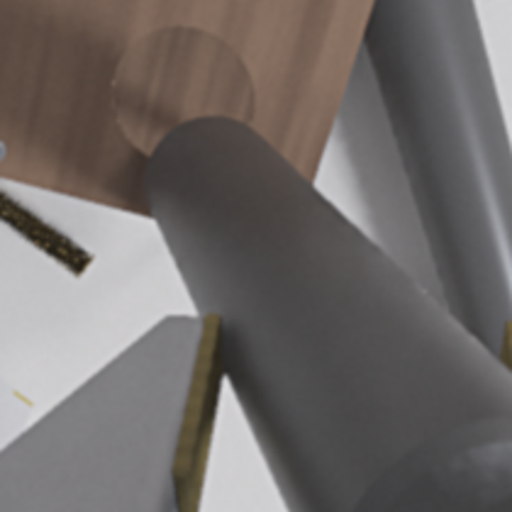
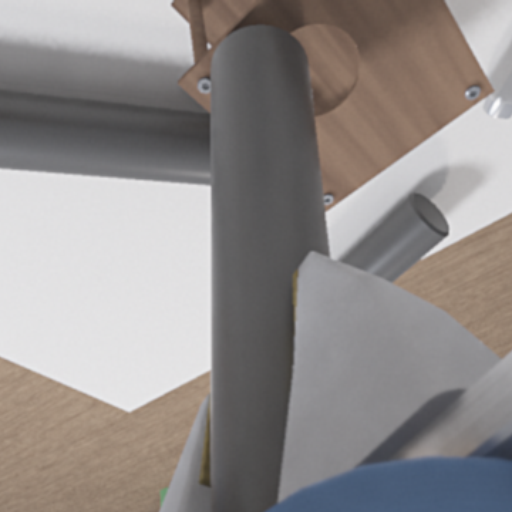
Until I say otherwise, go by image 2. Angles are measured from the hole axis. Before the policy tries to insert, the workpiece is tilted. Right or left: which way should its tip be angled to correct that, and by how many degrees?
Left, 8.2 degrees
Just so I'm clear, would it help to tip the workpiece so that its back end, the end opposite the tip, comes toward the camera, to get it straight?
Yes
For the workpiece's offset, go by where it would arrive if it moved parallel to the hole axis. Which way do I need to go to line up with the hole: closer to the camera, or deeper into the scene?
Deeper into the scene.
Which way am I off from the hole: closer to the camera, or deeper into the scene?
Closer to the camera.
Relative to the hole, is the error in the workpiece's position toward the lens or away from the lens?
Toward the lens
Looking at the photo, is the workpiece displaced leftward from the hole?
Yes
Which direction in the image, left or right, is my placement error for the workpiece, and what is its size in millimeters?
Left, 14 mm
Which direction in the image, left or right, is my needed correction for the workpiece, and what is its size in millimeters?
Right, 14 mm
